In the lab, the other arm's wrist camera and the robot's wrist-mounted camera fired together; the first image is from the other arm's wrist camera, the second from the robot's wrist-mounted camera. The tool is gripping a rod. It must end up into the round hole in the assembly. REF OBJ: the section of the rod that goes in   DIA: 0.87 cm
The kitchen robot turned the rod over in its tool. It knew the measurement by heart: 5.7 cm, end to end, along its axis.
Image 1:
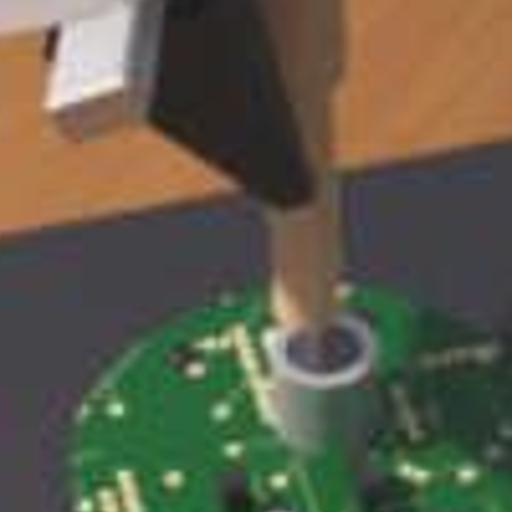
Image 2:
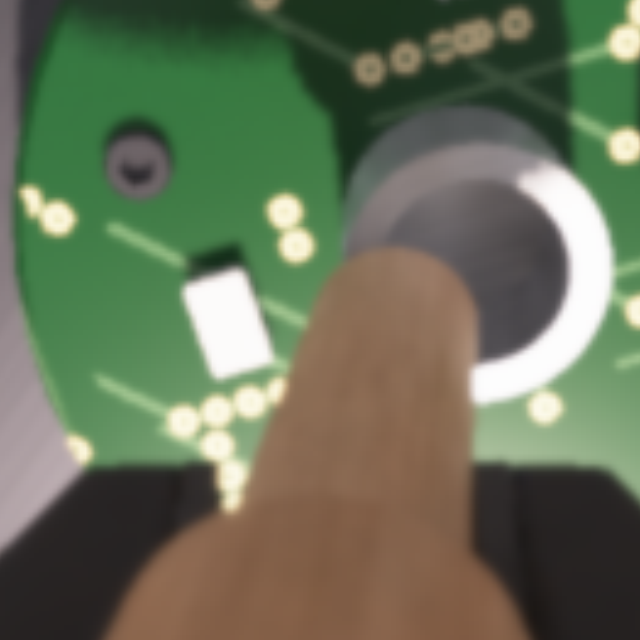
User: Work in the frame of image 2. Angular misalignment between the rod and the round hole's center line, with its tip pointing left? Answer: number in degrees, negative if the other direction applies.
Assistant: -5
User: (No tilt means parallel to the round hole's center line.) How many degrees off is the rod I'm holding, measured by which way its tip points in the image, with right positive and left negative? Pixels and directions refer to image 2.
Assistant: 5°
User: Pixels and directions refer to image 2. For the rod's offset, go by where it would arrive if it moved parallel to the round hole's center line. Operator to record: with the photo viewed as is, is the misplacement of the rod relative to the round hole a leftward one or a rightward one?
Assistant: Leftward
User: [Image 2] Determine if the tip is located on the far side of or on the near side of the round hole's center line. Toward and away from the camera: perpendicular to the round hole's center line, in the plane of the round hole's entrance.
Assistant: far side
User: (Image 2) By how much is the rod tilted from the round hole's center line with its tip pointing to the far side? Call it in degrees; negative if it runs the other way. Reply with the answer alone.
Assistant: 1
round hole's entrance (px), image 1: [324, 348]
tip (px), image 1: [308, 311]
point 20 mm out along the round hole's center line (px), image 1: [317, 231]
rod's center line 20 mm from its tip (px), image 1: [302, 184]
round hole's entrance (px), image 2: [475, 275]
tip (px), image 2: [394, 328]
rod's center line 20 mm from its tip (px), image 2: [364, 473]
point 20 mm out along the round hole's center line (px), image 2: [514, 401]
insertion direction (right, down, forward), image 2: [0.00, -0.34, 0.94]
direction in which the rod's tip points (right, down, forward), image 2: [0.09, -0.34, 0.94]
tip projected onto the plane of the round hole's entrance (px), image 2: [392, 314]
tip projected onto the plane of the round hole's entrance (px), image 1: [309, 325]
